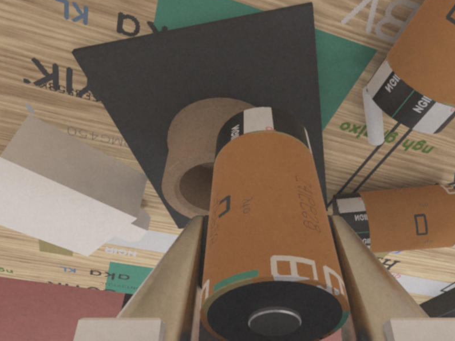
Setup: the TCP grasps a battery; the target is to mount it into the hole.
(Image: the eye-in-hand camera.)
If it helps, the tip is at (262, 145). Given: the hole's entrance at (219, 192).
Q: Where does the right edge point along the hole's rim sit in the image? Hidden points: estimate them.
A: (260, 192)
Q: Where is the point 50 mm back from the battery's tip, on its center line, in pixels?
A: (271, 272)
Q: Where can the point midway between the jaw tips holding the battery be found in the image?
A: (266, 217)
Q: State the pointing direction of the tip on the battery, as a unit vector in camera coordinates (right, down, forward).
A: [-0.01, -0.60, 0.80]
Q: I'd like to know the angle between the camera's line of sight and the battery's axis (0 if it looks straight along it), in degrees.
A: 38.8°
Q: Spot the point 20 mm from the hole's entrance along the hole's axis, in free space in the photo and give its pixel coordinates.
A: (216, 234)
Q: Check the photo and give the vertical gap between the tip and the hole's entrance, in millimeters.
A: 2 mm
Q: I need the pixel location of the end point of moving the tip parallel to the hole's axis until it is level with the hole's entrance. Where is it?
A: (262, 142)
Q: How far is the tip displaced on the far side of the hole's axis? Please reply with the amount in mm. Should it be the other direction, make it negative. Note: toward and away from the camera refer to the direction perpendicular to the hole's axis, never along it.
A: -30
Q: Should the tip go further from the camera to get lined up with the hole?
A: Yes
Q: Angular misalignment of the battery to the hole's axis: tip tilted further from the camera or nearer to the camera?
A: Further
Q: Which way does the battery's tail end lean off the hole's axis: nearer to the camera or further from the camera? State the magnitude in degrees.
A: Nearer, 6.1°
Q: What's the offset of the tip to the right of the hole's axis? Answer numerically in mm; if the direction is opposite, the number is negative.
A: +16
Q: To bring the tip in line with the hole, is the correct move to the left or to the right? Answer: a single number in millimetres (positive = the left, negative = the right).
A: +16
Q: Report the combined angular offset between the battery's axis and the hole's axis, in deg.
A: 6.1°
